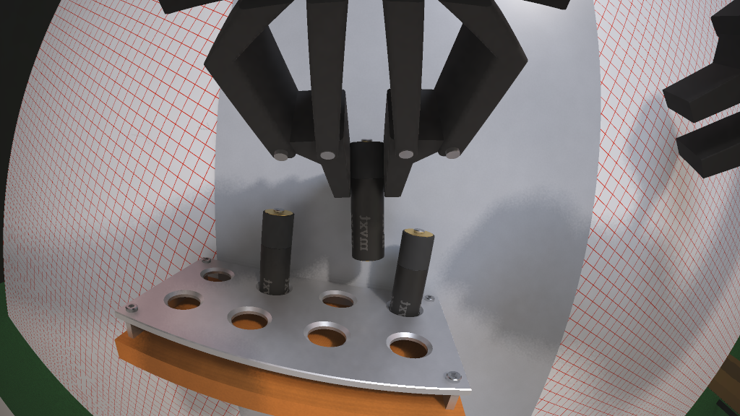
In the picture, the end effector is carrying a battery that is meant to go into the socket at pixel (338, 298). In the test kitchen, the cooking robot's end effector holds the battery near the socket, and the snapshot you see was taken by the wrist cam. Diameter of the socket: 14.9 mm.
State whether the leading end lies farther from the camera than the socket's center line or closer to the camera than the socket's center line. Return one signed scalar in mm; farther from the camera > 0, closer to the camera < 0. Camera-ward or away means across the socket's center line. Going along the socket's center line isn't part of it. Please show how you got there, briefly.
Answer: Leading end at (368, 256), socket at (338, 298)
Gap along the axis ≈ 22.7 mm
Pushed straight in, it lands at (361, 302)
Its miss has a component of 0.4 px closer to the camera
Scale that way ≈ 0.94 px/mm
Offset = 0.4 / 0.94 = 0.4 mm
So: -0.4

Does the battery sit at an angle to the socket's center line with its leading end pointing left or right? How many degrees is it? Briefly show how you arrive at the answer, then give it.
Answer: Leading end at (368, 256)
50 mm back along its center line: (366, 142)
If it were straight, that would be at (384, 143)
The difference has a component of 17.6 px left
At about 2.37 px/mm, that's 17.6 / 2.37 = 7.4 mm
Its rear end leans asin(7.4 / 50) = 9° that way, so its leading end points right
So: Right, 9°
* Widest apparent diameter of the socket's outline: 32 px
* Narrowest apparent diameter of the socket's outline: 14 px
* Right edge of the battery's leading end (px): (384, 256)
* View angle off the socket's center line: 64°
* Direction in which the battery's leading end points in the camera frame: [0.01, 0.99, 0.15]
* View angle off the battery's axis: 73°
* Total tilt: 9°
